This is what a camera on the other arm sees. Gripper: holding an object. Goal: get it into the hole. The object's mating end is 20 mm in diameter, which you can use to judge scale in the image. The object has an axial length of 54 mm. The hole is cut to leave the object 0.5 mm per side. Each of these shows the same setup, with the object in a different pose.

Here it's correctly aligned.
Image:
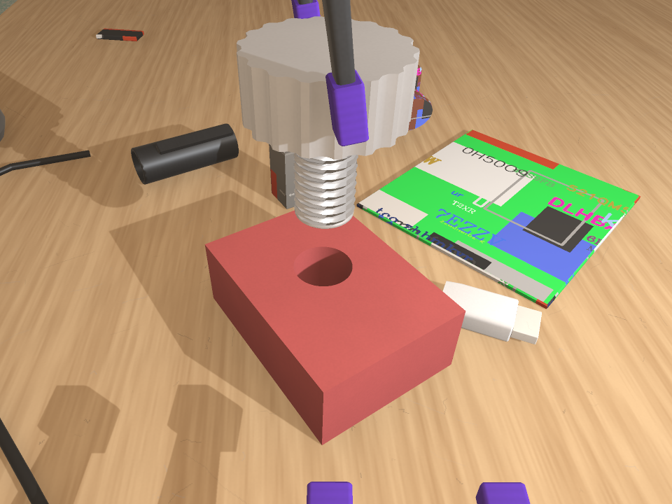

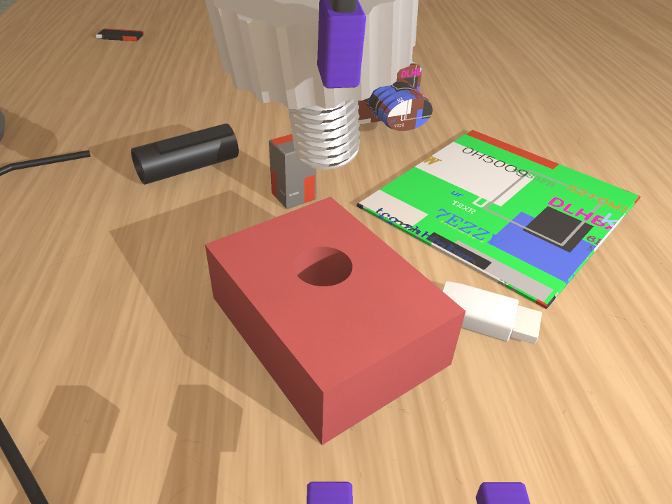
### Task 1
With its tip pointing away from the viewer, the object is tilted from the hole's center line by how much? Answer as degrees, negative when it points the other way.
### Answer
13.5

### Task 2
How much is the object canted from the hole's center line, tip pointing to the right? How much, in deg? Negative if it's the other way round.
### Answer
5.1

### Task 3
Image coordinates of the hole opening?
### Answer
(323, 265)

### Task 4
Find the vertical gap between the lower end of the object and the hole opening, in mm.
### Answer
47.6 mm

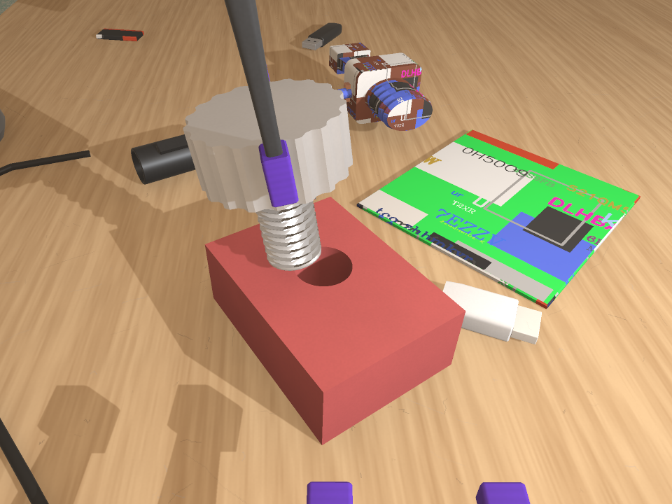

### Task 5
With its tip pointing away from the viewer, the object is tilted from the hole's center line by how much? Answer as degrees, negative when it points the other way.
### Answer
-3.2

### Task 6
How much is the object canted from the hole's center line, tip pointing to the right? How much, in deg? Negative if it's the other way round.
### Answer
8.5

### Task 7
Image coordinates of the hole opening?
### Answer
(323, 265)

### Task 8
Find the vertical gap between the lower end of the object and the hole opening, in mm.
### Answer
3.9 mm

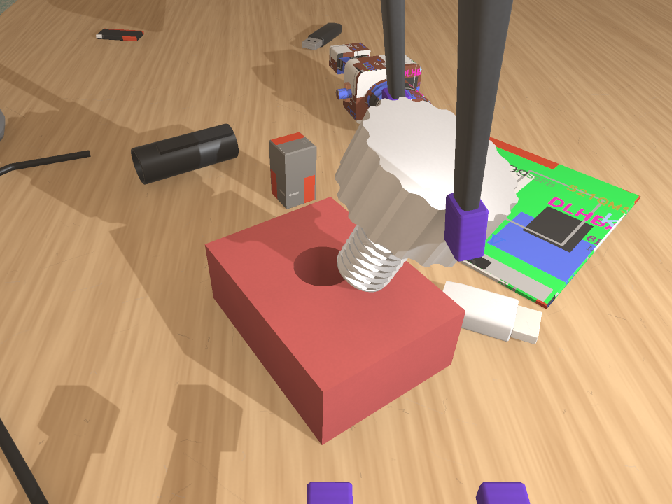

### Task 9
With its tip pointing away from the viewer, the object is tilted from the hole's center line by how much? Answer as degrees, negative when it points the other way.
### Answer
7.2

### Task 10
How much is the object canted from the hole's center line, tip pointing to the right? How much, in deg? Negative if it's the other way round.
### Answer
-20.6

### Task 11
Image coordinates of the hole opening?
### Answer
(323, 265)

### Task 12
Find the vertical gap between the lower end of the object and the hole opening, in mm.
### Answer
4.1 mm

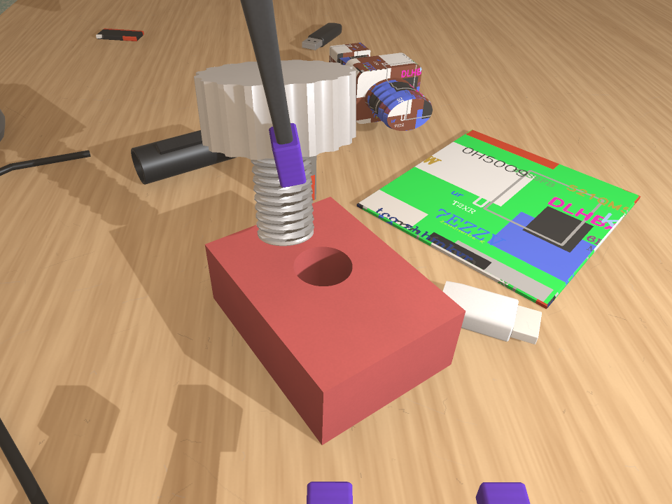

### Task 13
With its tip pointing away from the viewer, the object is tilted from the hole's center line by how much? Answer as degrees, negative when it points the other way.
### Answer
-13.6

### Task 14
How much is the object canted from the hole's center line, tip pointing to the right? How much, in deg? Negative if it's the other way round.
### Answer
2.0

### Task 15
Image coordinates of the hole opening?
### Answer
(323, 265)

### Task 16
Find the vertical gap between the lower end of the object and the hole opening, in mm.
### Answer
12.0 mm

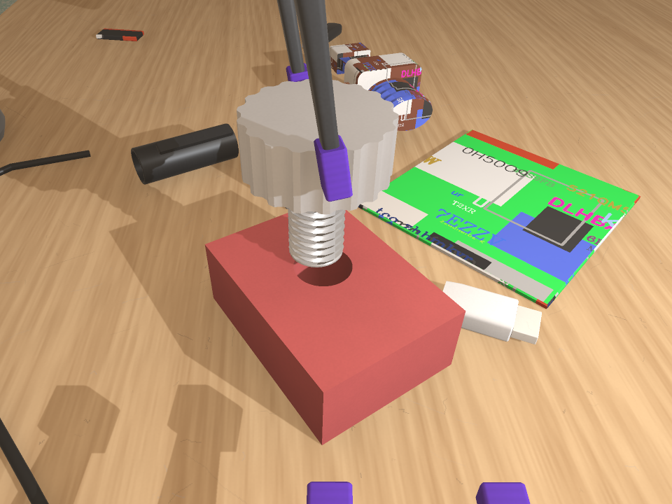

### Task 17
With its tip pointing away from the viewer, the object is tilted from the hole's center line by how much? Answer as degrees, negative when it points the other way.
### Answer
0.0

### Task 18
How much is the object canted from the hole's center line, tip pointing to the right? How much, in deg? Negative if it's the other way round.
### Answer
0.0

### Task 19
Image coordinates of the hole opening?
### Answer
(323, 265)

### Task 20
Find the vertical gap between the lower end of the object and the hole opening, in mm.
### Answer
2.2 mm

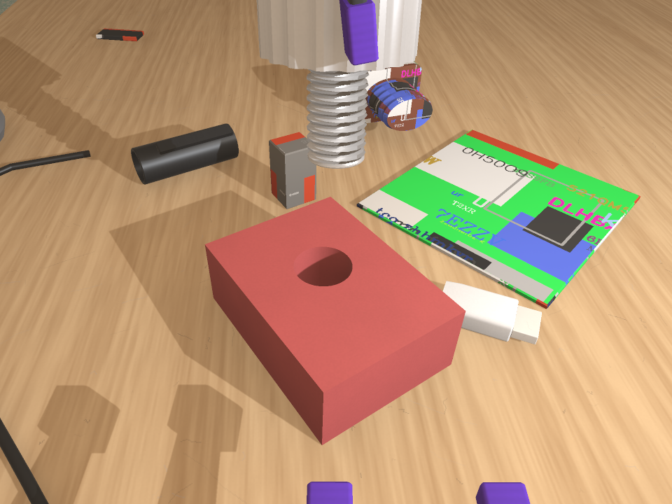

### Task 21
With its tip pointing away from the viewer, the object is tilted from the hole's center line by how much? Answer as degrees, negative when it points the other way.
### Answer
-9.1

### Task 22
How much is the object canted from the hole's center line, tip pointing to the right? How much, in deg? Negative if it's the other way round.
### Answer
0.9

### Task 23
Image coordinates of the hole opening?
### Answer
(323, 265)

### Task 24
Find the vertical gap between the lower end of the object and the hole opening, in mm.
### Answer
33.9 mm

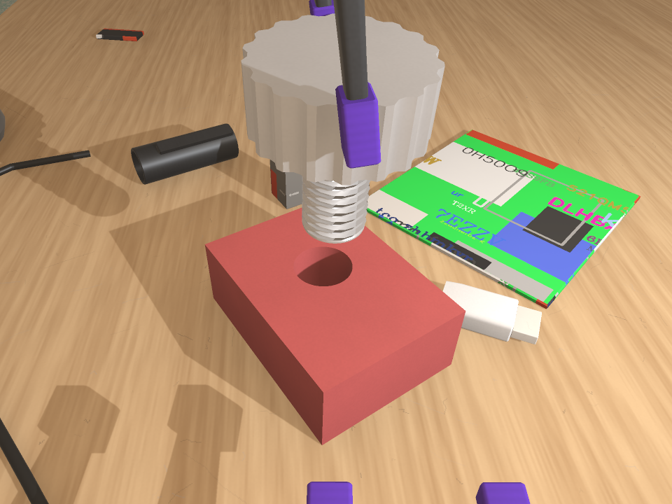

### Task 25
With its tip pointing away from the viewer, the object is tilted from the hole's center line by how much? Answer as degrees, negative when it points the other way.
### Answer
5.0

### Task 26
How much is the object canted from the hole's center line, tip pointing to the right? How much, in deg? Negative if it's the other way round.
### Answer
-0.8

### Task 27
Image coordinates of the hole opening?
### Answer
(323, 265)

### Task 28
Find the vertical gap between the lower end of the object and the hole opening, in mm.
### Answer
27.6 mm
